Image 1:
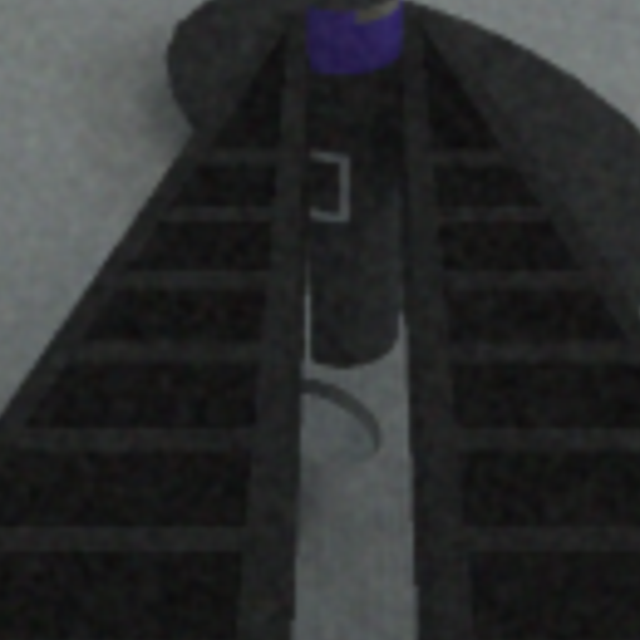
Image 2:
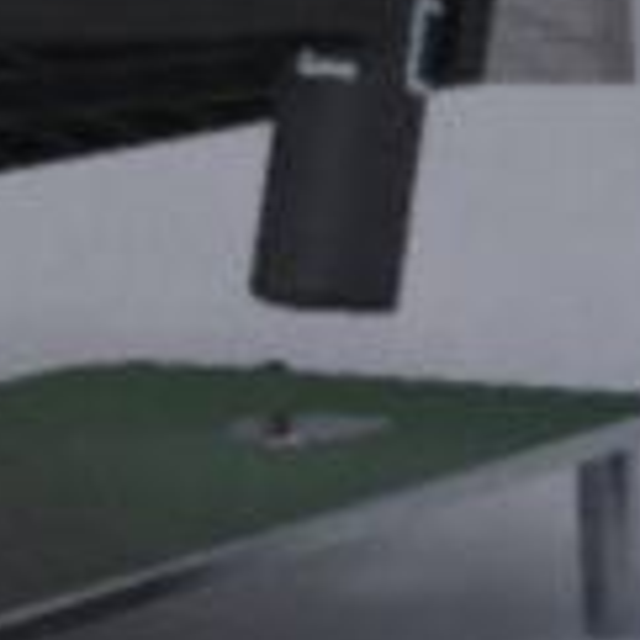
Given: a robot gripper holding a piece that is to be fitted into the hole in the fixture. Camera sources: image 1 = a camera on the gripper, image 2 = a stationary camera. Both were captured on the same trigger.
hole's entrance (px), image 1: (323, 420)
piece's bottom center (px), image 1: (343, 336)
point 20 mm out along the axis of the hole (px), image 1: (392, 246)
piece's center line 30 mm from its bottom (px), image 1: (343, 54)
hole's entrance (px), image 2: (306, 424)
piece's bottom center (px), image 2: (322, 306)
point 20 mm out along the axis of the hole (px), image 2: (289, 147)
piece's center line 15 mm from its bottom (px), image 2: (352, 102)
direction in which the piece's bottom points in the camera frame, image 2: [-0.11, 0.98, -0.16]
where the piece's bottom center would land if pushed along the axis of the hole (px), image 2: (329, 423)
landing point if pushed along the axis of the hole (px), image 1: (314, 408)
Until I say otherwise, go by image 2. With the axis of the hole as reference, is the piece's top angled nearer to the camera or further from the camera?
further
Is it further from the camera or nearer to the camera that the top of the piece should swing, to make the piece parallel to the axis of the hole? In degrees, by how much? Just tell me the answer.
nearer, 16 degrees
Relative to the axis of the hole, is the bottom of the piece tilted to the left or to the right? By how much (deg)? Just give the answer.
left, 12 degrees
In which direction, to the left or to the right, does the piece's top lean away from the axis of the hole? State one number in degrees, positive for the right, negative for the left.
12
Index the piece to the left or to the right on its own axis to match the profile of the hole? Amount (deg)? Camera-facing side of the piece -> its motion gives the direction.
right, 2 degrees
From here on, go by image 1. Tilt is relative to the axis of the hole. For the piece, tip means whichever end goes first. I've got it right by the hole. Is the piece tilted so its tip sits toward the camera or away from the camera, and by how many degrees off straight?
Tip away from the camera, 6°
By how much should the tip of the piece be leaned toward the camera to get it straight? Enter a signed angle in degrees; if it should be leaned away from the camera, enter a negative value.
6°
